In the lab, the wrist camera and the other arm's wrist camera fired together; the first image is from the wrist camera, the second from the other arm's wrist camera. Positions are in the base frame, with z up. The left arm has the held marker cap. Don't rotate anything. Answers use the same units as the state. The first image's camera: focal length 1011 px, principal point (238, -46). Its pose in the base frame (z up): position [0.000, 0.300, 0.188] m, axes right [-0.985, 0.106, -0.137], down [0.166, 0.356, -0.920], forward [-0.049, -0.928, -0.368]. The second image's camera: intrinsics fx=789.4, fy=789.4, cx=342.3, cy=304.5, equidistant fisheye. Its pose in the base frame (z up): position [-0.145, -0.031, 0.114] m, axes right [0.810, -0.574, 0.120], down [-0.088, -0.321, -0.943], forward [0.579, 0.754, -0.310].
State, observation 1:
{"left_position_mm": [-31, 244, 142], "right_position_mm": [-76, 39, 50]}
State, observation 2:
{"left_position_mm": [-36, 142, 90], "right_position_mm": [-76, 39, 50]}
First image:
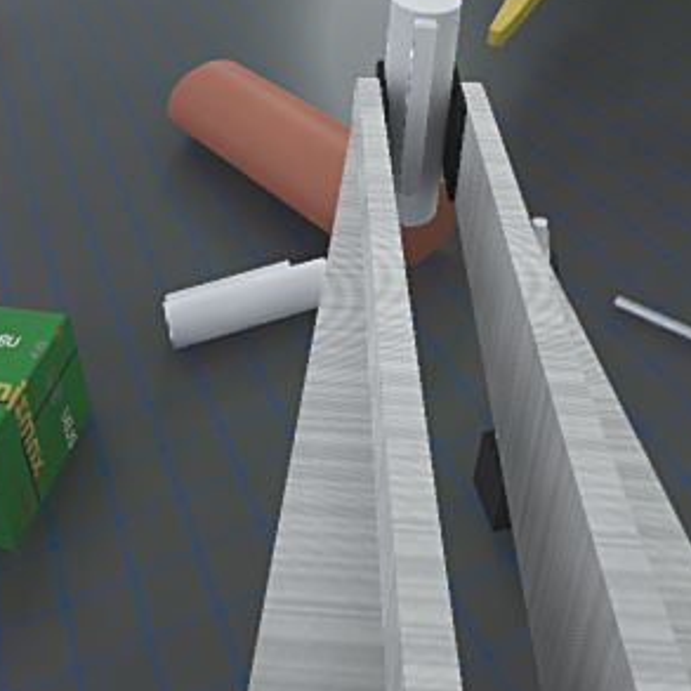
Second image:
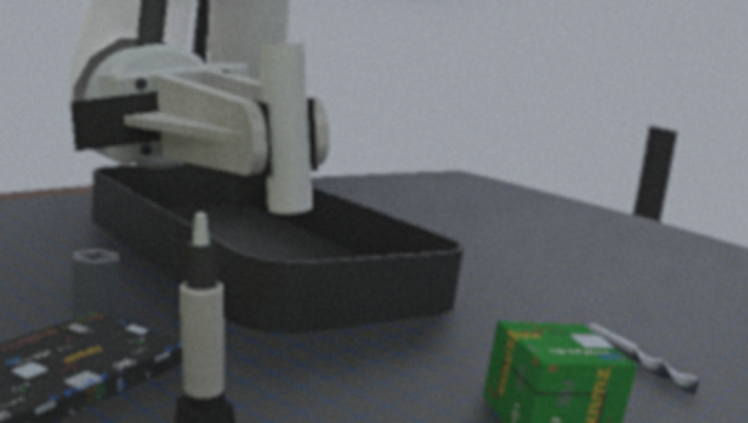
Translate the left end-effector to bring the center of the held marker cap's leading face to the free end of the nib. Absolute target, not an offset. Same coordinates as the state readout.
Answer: [-59, 150, 87]
